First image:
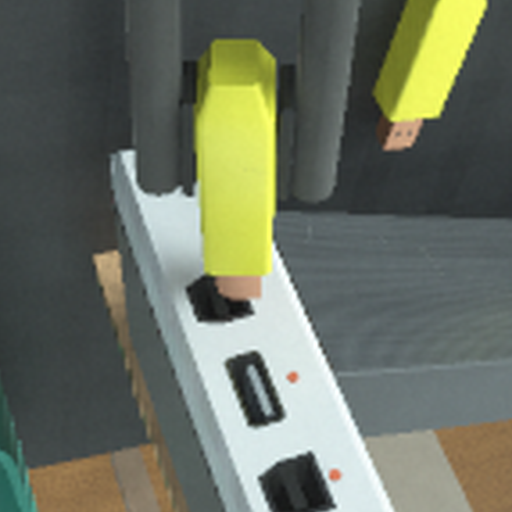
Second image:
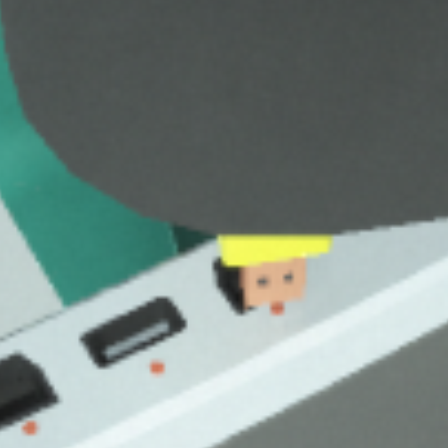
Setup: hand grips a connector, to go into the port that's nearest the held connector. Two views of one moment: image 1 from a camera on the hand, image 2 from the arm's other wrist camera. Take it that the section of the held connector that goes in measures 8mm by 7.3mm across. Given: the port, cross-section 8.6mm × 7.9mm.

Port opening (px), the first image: x=218, y=297
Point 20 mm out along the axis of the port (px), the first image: x=217, y=229
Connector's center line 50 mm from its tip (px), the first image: x=235, y=81
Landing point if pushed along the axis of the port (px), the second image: x=270, y=293
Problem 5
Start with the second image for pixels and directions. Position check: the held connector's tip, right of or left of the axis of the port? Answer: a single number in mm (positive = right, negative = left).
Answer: 3
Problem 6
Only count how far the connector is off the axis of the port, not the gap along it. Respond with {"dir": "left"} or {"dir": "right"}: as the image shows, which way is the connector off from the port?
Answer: {"dir": "right"}
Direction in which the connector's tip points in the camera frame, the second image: [-0.01, 0.70, 0.72]
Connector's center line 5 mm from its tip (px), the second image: x=270, y=261
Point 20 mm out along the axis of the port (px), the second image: x=253, y=187
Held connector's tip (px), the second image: x=270, y=282
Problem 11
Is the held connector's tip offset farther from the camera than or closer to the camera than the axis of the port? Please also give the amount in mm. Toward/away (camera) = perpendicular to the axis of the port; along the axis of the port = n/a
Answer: Closer, 3 mm
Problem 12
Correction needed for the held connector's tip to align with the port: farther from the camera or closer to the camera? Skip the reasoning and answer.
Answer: Farther
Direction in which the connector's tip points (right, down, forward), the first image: [0.00, 0.66, 0.75]
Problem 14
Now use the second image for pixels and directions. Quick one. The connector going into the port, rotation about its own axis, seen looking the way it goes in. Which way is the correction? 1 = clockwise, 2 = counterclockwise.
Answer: 2
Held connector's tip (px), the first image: x=239, y=280
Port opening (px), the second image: x=252, y=274
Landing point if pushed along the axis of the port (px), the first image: x=239, y=289
